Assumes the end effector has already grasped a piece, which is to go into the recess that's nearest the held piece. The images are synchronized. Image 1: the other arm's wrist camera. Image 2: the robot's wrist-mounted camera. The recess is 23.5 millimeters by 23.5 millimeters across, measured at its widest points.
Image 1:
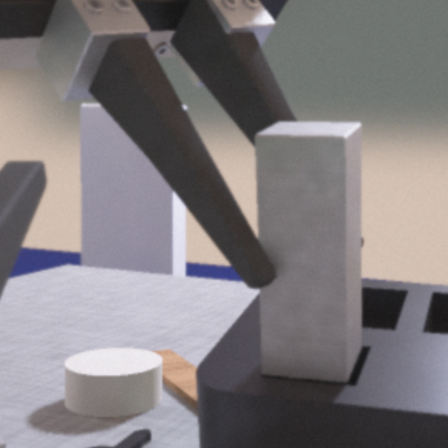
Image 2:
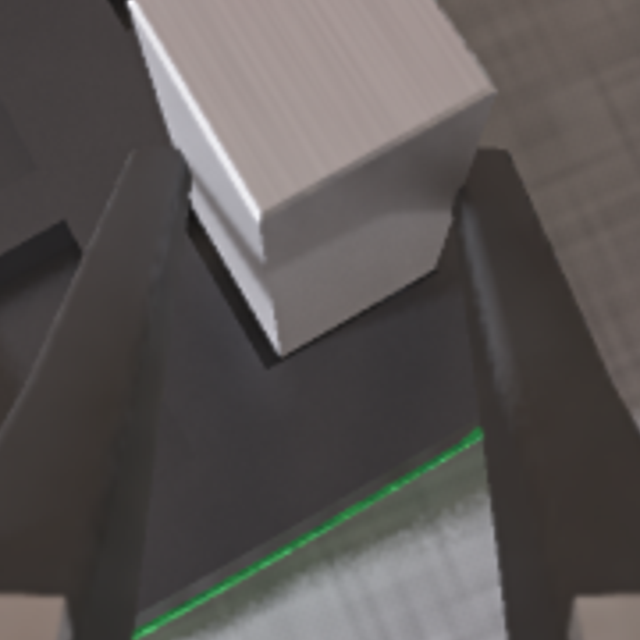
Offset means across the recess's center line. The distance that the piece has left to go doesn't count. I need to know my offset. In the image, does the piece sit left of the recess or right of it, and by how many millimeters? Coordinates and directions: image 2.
Right of it, 1.2 mm

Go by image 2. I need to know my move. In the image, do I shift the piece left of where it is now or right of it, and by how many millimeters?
Left of it, 1.2 mm

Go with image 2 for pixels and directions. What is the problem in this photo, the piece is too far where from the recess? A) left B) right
B

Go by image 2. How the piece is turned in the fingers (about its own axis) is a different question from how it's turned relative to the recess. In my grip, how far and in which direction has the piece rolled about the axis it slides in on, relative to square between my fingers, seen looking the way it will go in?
30° counterclockwise

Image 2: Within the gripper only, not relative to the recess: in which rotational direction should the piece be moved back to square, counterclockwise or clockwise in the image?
Clockwise
